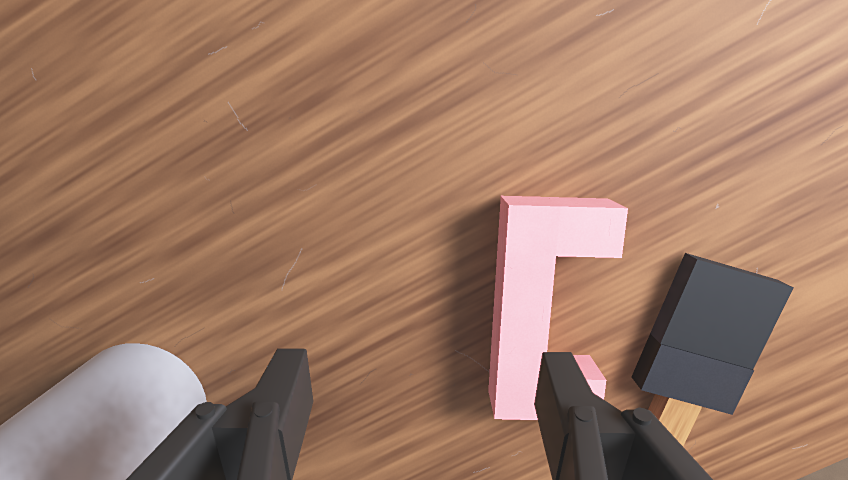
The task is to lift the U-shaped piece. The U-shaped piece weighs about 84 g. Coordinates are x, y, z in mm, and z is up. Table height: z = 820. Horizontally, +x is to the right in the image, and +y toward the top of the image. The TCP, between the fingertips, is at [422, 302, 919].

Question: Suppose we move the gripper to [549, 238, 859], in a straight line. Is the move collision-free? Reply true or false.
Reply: true
